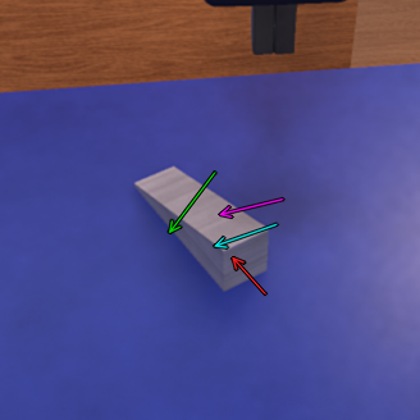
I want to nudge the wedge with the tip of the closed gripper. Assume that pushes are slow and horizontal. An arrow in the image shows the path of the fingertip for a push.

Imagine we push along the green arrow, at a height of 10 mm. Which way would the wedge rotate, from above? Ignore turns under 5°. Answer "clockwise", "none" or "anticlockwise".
anticlockwise
